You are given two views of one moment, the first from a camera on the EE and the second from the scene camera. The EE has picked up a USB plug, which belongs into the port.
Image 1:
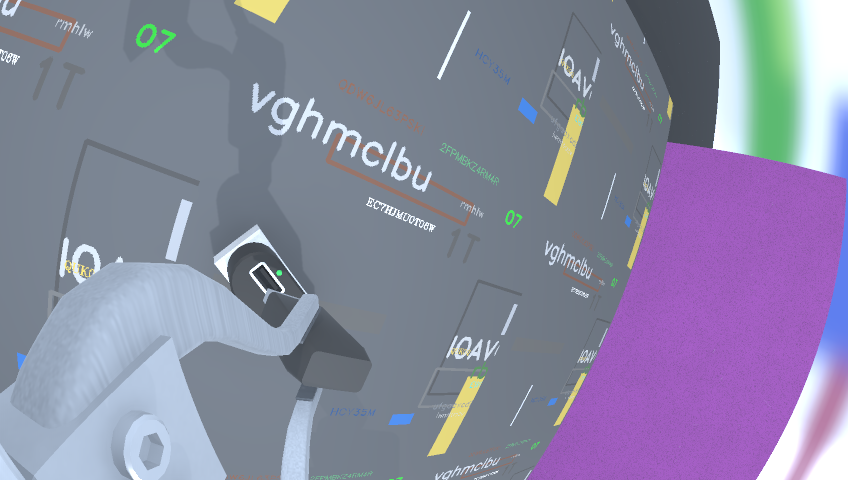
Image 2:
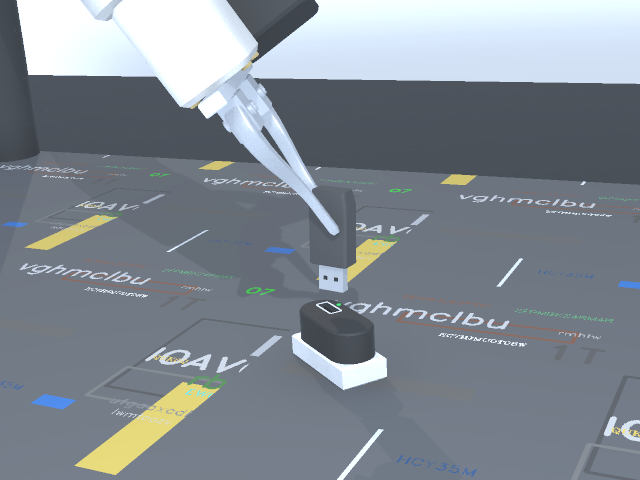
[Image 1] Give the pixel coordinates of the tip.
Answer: (281, 299)

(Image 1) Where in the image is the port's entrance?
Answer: (267, 281)

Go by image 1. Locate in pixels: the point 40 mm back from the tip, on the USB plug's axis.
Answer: (329, 362)

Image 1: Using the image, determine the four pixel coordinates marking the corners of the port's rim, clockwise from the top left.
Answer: (251, 272), (262, 264), (282, 290), (272, 298)

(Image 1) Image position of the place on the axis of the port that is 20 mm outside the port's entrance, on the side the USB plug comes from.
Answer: (279, 305)

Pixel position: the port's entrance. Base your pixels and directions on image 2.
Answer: (328, 307)

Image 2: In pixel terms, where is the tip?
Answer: (333, 289)

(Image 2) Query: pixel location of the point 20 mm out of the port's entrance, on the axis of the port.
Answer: (326, 264)

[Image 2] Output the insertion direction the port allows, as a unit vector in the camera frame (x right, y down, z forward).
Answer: [0.06, 0.95, 0.30]

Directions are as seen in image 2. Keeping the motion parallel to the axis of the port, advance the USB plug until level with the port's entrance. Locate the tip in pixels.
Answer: (334, 310)

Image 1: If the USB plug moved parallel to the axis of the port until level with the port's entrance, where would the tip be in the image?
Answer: (275, 288)

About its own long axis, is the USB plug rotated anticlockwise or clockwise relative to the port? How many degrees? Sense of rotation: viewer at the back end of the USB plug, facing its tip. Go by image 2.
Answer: anticlockwise, 31 degrees

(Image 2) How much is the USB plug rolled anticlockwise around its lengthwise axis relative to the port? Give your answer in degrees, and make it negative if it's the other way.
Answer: 31

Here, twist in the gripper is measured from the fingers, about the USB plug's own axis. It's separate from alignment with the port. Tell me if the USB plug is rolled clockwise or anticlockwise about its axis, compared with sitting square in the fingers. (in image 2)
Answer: clockwise

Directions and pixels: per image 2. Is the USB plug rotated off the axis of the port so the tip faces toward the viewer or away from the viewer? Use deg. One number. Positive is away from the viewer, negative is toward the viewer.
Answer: -1

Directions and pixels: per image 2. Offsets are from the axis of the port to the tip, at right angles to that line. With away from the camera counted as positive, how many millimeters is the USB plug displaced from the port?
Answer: -3.2 mm

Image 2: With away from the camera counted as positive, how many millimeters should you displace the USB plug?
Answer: 3.2 mm
